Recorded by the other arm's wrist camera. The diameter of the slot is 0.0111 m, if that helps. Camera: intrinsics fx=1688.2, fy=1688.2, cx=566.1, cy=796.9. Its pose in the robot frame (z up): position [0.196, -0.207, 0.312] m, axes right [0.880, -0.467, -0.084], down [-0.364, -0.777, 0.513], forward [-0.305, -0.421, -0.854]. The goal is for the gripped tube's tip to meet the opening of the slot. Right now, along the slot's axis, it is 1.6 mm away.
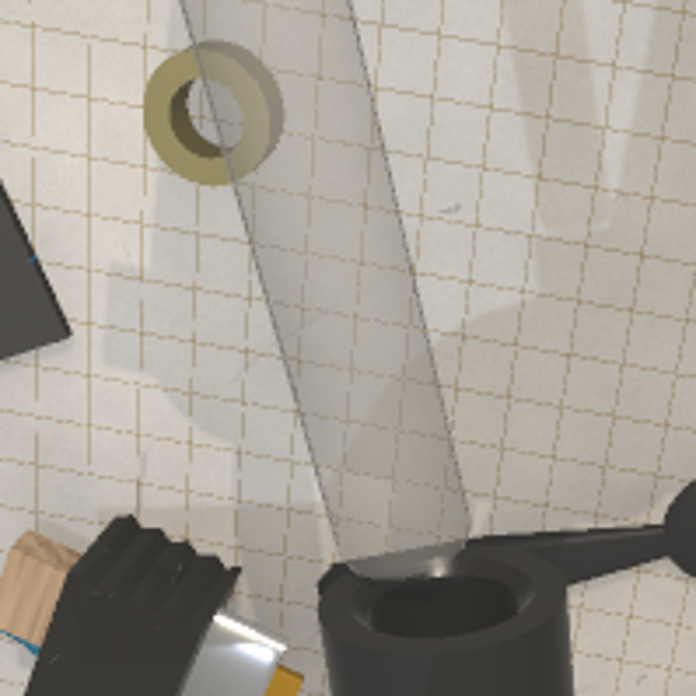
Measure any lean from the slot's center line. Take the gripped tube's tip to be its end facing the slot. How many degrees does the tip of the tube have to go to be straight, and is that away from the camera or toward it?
4°, toward the camera

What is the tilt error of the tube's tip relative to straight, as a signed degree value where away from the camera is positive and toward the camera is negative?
+4°

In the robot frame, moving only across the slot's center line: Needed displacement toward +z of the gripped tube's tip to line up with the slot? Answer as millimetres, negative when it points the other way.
+4.9

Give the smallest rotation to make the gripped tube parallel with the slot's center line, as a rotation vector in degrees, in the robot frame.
[-5, 3, -6]

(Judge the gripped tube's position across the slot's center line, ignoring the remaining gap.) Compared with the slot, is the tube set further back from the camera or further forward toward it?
Further back

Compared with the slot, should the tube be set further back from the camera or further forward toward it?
Further forward

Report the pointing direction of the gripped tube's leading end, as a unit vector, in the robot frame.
[-0.32, -0.94, -0.13]

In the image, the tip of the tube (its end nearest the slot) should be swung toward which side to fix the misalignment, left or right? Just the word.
left

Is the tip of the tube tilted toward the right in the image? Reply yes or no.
yes
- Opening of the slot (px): (442, 595)
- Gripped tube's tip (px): (407, 547)
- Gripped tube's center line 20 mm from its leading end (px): (339, 285)
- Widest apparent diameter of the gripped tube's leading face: 122 px
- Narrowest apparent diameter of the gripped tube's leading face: 57 px
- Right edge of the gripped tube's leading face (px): (467, 534)
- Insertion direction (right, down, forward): [0.06, 0.84, 0.54]
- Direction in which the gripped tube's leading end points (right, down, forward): [0.17, 0.78, 0.61]
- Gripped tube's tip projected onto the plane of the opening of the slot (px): (409, 567)
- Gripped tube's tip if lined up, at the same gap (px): (440, 575)
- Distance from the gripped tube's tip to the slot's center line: 5.9 mm
